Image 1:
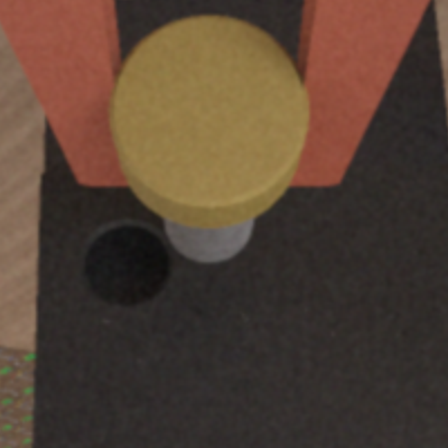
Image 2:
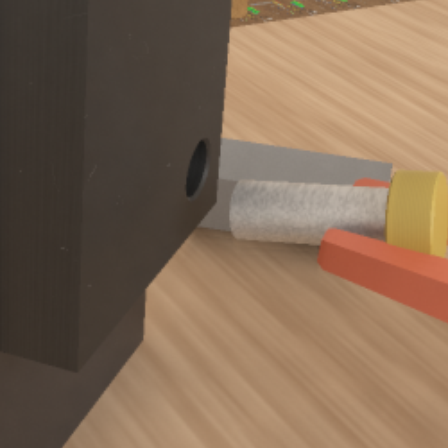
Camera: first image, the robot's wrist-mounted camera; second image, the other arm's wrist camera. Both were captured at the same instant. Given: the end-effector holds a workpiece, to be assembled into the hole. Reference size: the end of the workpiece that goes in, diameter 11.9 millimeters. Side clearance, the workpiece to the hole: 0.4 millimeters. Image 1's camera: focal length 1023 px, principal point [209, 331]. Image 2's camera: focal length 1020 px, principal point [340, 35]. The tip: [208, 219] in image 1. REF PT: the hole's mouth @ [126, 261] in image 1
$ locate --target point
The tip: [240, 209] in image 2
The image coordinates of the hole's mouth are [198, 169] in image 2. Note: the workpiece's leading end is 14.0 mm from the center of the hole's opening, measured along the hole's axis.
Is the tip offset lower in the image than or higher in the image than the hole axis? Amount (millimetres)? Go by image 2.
lower, 6 mm

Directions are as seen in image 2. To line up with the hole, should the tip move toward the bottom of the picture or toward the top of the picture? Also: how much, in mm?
up, 6 mm

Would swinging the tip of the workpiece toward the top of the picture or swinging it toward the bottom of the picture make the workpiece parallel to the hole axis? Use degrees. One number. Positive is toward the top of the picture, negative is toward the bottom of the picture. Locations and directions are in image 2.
9

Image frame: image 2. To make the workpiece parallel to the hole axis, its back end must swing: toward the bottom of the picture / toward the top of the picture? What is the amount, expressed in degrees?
down, 9°

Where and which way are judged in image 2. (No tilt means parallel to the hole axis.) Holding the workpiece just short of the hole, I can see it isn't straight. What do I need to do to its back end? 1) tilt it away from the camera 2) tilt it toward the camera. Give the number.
1

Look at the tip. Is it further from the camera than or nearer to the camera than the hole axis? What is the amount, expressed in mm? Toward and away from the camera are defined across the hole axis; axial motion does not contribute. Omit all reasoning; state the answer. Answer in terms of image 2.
nearer, 11 mm

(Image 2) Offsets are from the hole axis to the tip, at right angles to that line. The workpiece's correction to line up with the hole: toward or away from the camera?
Away
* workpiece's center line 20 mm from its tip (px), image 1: [209, 174]
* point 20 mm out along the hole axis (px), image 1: [115, 202]
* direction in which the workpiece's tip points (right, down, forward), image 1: [0.00, 0.15, 0.99]
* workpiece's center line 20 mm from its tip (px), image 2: [335, 215]
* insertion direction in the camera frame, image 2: [-0.96, -0.19, 0.21]
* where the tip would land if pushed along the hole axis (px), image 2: [176, 194]
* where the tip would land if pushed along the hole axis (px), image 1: [208, 260]

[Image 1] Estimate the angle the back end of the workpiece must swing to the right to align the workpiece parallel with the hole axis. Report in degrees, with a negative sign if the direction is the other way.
1

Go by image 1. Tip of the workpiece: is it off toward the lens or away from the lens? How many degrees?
Away from the lens, 10°

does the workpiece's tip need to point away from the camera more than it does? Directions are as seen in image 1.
no
